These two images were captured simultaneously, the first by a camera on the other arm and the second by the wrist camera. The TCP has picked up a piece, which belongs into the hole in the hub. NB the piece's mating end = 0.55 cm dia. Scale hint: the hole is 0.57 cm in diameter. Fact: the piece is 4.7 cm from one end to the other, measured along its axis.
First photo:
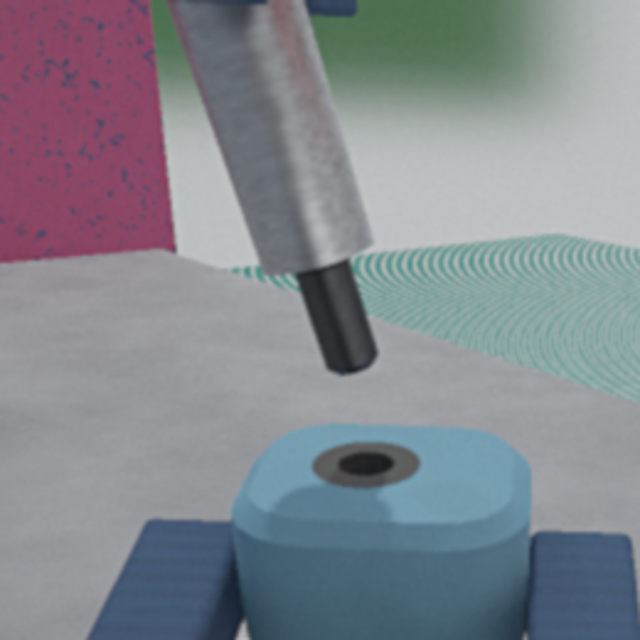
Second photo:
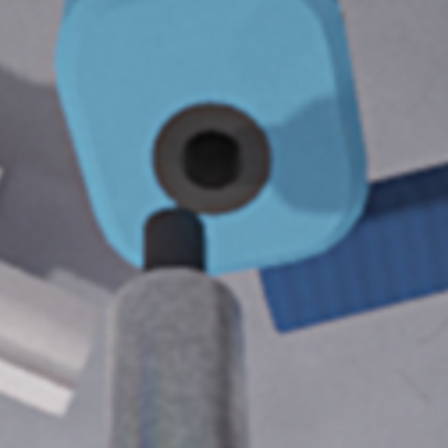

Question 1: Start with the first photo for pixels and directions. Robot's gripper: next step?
Swing the piece's back end 14° right and 5° closer to the camera, pivoting on its tip. Move the piece 1 mm right and 4 mm closer to the camera. Then guide it straight in.
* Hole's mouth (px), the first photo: [366, 464]
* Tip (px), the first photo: [355, 368]
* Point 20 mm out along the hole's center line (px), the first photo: [355, 261]
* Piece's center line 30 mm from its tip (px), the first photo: [246, 33]
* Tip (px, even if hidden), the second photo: [174, 224]
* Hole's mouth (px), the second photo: [212, 160]
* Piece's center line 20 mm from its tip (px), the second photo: [177, 402]
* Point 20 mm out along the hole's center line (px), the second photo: [215, 269]
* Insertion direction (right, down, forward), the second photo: [-0.09, -0.62, 0.78]
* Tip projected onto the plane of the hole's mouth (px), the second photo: [174, 180]
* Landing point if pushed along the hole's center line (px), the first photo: [359, 448]
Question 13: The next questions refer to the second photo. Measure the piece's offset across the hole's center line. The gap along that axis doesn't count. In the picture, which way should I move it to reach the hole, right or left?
right
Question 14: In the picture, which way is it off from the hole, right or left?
left
